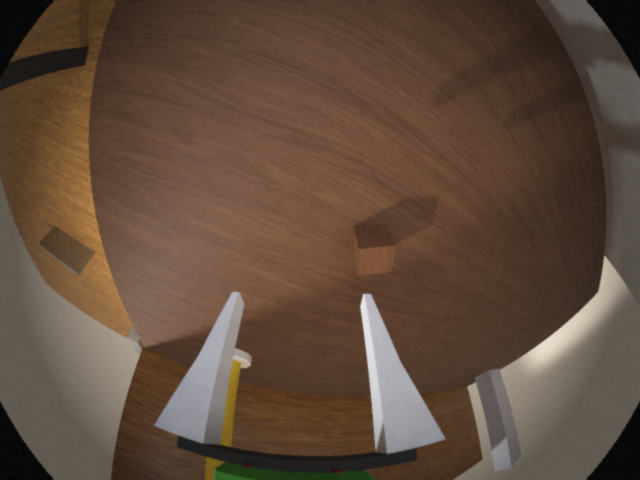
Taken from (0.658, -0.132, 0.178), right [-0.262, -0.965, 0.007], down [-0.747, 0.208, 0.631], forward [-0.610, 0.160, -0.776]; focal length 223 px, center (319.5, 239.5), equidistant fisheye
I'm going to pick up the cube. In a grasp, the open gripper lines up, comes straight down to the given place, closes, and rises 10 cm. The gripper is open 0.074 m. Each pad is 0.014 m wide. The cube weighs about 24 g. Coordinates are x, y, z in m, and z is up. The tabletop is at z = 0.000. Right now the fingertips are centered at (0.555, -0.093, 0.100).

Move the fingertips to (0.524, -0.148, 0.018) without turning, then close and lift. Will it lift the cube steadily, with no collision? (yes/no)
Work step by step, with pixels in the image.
Open fingertips: (333, 234) and (409, 235)
Their height above the table: 0.018 m
Way in: clear.
The fingers overlap it by 0.016 m from their tips.
Width at the pads: 0.034 m
Once gripped, the pads press on it head-on.
Weight: about 24 g
Center of mass: (372, 249), 0.016 m horizontally from the middle of where it's gripped
The pads can hold that.
Answer: yes
